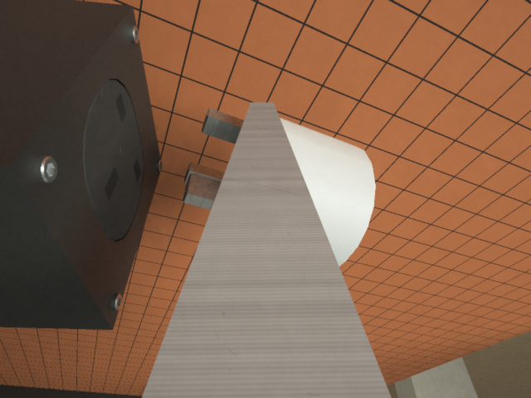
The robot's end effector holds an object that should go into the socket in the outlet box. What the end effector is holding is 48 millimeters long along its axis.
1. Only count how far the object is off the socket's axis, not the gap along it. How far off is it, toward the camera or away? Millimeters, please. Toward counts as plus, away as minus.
-6.0 mm
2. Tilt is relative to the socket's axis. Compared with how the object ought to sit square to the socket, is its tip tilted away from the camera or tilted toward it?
Toward it
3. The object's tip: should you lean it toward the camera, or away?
away
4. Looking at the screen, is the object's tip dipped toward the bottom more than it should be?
No
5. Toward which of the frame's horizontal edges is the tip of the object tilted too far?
Toward the top edge
